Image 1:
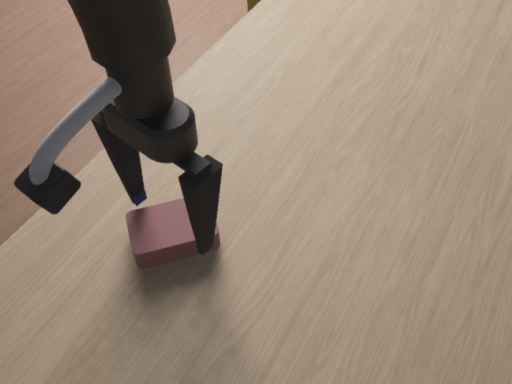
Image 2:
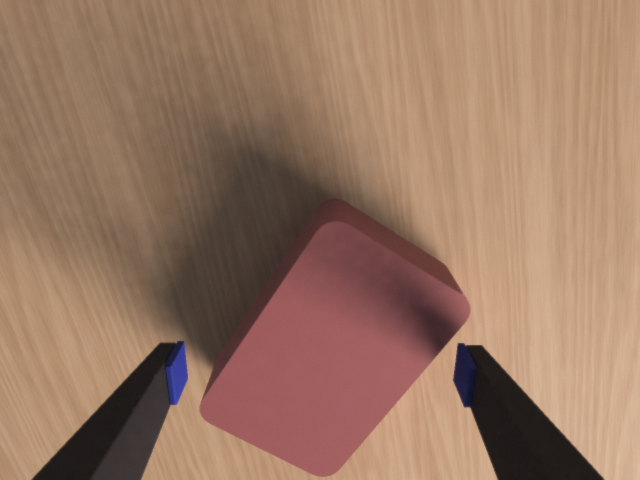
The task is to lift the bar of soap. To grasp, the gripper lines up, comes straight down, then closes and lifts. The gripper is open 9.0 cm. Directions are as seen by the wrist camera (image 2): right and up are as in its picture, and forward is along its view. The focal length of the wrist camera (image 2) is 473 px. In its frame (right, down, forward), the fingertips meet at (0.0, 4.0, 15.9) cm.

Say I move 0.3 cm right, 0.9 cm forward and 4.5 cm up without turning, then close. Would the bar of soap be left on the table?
Yes

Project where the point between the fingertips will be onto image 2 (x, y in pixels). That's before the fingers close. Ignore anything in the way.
(329, 228)

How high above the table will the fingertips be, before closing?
0.5 cm
